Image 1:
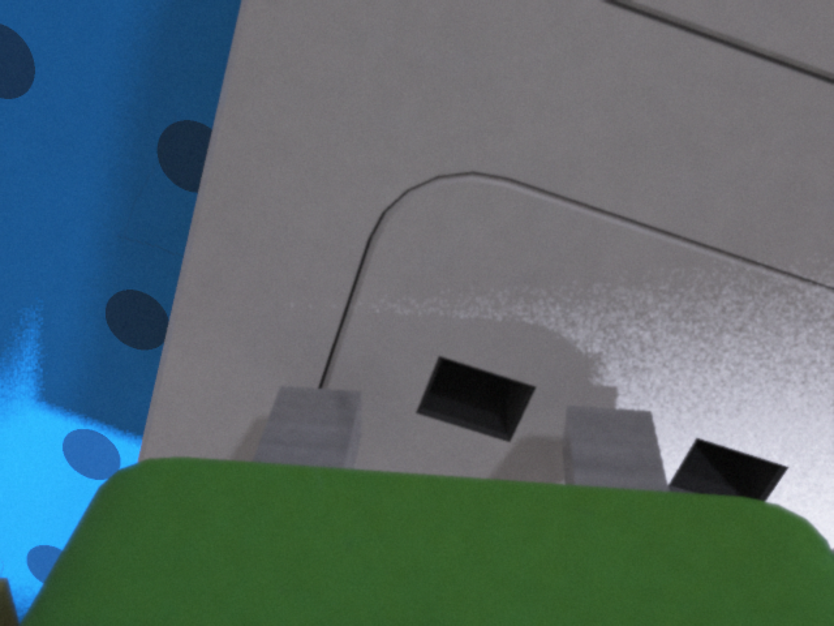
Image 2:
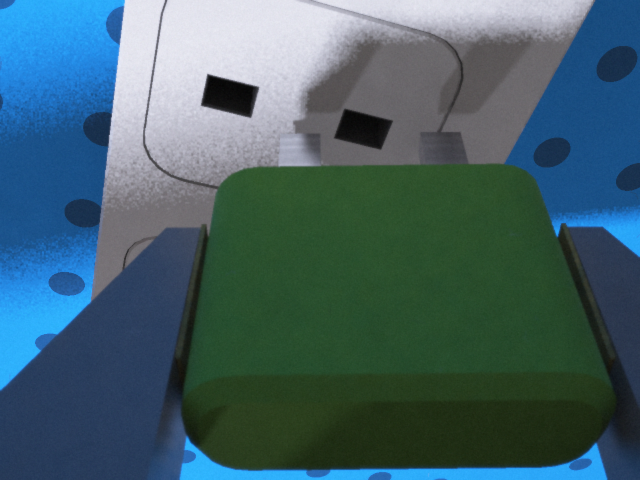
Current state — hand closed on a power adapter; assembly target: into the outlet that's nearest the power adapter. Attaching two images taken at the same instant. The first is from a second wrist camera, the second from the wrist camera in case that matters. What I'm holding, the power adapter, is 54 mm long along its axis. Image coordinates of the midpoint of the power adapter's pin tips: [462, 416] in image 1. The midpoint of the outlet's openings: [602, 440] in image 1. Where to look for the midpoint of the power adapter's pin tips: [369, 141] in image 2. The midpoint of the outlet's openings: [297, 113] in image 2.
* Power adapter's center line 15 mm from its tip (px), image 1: [453, 551]
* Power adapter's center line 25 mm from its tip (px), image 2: [379, 247]
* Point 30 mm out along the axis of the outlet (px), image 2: [291, 238]
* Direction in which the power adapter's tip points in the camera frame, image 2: [0.00, -0.67, 0.74]
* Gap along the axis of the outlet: 3 mm
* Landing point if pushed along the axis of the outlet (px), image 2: [368, 131]
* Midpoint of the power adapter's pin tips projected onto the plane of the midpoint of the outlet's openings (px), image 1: [463, 395]
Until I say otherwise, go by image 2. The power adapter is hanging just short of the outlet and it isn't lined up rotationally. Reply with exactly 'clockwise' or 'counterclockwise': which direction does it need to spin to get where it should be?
clockwise
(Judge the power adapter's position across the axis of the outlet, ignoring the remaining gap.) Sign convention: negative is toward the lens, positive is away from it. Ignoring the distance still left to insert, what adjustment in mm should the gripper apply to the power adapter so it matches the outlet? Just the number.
-4
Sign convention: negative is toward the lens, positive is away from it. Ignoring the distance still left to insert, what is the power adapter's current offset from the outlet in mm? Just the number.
4
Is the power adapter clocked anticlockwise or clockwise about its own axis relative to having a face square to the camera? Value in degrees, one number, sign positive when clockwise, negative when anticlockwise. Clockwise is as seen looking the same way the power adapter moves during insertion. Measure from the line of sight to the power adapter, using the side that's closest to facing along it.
6
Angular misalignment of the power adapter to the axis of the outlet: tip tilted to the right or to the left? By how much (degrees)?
Left, 1°
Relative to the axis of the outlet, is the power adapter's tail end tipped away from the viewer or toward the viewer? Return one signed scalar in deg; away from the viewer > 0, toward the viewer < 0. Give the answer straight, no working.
0
